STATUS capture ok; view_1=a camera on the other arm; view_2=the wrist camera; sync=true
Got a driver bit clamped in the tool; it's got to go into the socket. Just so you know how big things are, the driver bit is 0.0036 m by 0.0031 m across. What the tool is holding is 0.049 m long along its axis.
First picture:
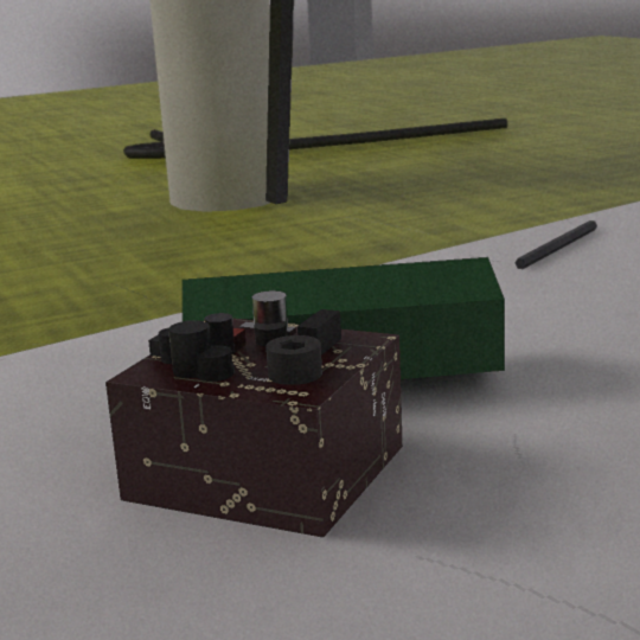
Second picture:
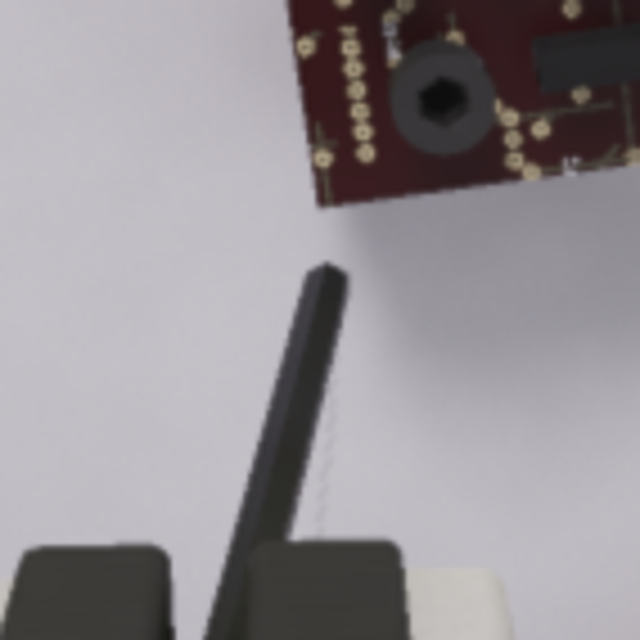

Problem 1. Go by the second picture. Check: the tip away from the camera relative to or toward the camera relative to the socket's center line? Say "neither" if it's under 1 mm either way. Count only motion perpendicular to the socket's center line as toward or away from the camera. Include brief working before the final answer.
The second picture: tip at (328, 281), socket at (444, 104)
The first picture: tip at (276, 199), socket at (293, 344)
Let g be the gap along the axis, d the offset away from the second picture's camera, and s the offset to the right in the second picture
s ≈ -11.1 mm
In the second picture it looks 10.4 mm out along the axis: 0.27 g + 0.96 d + 0.12 s = 10.4
In the first picture it looks 21.4 mm out along the axis: 0.94 g - 0.16 d + 0.3 s = 21.4
Solving: g = 27.1 mm, d = 4.6 mm
Final answer: away
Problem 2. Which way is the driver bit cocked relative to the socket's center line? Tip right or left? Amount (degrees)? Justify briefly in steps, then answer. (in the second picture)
Tip at (328, 281)
30 mm back along its center line: (257, 552)
If it were straight, that would be at (335, 459)
The difference has a component of 92.8 px left
At about 16.84 px/mm, that's 92.8 / 16.84 = 5.5 mm
Its rear end leans asin(5.5 / 30) = 11° that way, so its tip points right
Final answer: right, 11°
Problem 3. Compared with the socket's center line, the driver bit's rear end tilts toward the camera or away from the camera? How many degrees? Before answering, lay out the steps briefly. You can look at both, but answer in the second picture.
Tip at (328, 281)
30 mm back along its center line: (257, 552)
If it were straight, that would be at (335, 459)
The difference has a component of 89.7 px away from the camera
At about 15.52 px/mm, that's 89.7 / 15.52 = 5.8 mm
Its rear end leans asin(5.8 / 30) = 11° that way, so its tip points toward the camera
Final answer: away, 11°
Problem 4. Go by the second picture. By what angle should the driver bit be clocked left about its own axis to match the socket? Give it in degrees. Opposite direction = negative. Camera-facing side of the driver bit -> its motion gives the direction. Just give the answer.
7
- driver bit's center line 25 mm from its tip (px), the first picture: (281, 32)
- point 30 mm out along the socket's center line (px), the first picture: (281, 164)
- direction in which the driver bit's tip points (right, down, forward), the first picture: [-0.05, 0.83, 0.56]
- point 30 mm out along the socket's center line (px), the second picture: (473, 214)
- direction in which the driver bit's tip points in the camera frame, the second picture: [0.16, -0.44, 0.88]
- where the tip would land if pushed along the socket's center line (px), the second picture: (324, 172)
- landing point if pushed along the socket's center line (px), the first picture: (288, 370)
